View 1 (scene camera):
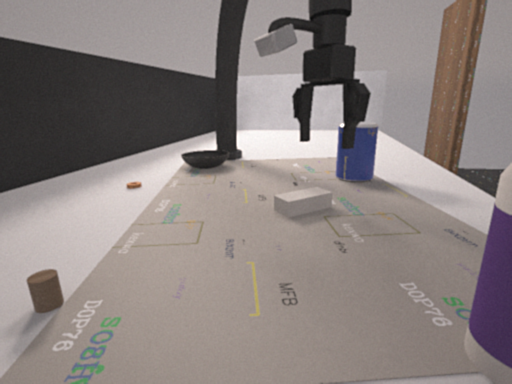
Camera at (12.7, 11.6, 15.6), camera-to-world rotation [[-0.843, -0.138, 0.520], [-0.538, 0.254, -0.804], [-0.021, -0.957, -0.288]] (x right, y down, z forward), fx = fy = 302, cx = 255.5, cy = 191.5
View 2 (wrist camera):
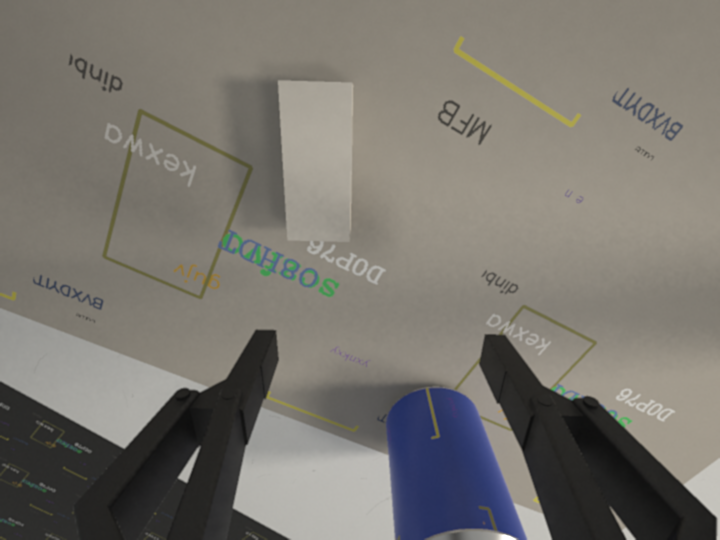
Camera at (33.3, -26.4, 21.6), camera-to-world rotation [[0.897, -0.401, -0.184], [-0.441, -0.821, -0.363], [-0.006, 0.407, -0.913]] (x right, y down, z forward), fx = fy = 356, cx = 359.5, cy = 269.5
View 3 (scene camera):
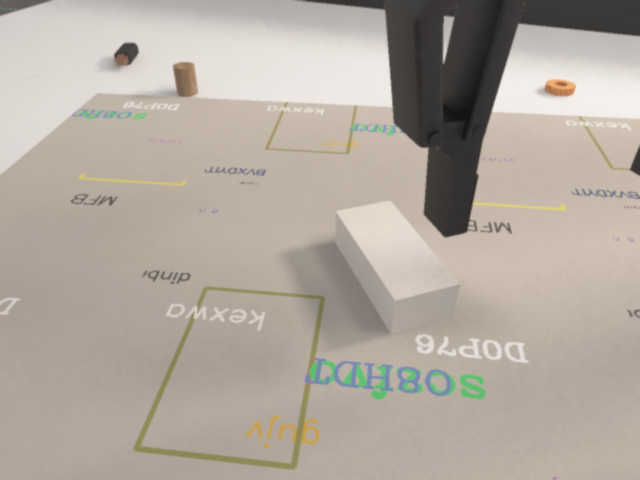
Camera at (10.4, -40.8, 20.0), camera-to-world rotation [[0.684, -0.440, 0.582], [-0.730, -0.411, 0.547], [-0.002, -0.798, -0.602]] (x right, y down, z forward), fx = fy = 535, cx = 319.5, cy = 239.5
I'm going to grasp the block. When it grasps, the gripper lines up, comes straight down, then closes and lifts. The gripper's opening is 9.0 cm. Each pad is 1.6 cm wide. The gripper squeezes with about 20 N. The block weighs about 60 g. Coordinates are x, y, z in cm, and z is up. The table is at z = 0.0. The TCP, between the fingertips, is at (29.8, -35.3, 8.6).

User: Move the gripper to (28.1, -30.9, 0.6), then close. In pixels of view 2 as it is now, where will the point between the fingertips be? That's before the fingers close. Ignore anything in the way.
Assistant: (318, 224)

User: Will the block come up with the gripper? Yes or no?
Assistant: Yes

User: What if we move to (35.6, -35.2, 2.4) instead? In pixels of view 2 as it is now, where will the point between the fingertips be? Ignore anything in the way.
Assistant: (467, 242)

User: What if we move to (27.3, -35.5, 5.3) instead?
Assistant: (337, 329)

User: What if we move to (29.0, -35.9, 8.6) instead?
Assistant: (368, 363)

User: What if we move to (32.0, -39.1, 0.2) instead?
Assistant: (427, 302)

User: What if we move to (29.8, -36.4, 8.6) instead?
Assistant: (389, 364)

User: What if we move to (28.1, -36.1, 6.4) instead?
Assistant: (353, 344)

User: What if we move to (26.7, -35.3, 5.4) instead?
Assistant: (324, 332)

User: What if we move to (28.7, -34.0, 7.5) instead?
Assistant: (345, 319)
